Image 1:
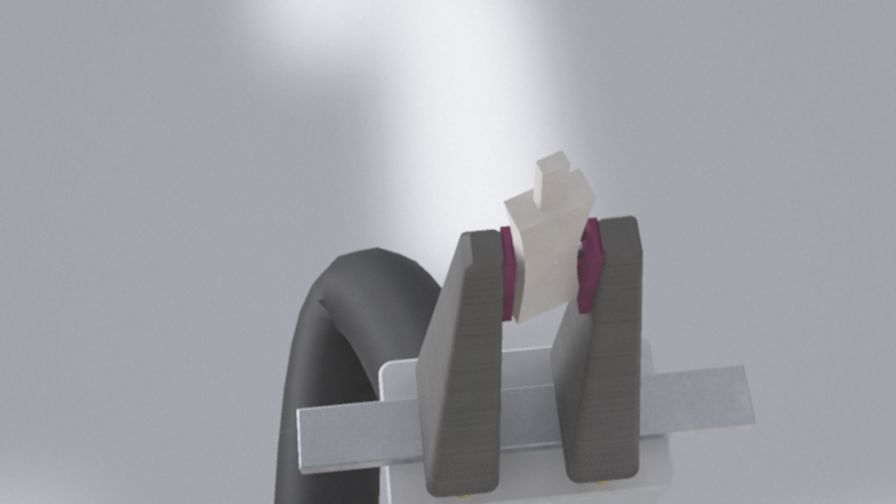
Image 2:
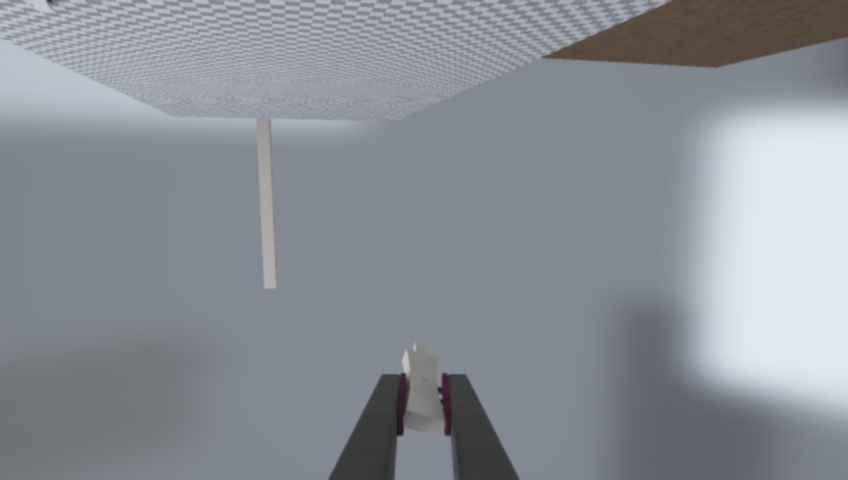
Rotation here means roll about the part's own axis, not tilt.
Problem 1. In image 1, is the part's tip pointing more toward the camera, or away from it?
toward
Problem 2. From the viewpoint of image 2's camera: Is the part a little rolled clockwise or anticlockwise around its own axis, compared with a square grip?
clockwise
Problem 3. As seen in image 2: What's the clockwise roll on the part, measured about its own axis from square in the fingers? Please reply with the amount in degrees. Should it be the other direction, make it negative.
19.0
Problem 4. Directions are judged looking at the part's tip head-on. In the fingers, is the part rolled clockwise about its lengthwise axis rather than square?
no
